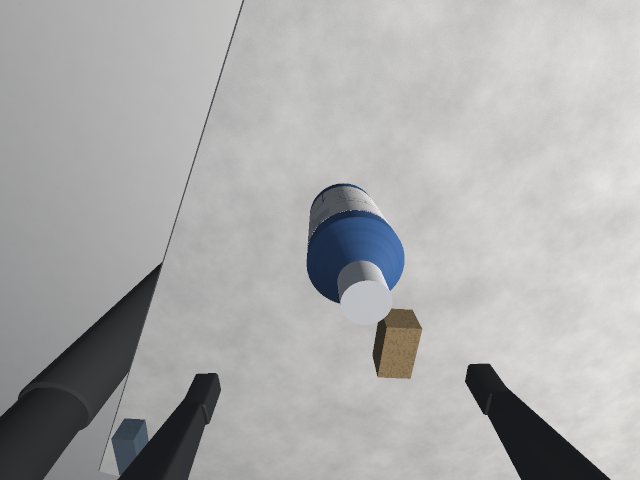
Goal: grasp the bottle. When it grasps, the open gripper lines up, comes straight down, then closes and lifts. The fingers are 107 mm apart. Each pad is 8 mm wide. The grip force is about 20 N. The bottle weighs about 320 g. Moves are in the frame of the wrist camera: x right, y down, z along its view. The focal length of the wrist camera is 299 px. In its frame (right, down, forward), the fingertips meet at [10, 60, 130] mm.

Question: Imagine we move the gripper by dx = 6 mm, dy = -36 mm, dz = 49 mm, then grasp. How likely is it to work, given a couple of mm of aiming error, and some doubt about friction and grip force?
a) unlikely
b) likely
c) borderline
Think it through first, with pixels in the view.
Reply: Open fingertips: [257, 283] and [436, 277]
Their height above the table: 138 mm
Way in: clear.
The fingers overlap it by 21 mm from their tips.
Width at the pads: 28 mm
Once gripped, the pads press on it head-on.
Weight: about 320 g
Center of mass: [348, 238], 3 mm horizontally from the middle of where it's gripped
The pads can hold that.
Answer: b

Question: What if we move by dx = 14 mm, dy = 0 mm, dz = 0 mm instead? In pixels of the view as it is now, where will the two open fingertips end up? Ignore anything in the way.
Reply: [252, 381] and [498, 373]

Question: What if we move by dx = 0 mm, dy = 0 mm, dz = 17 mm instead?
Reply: [231, 365] and [448, 357]
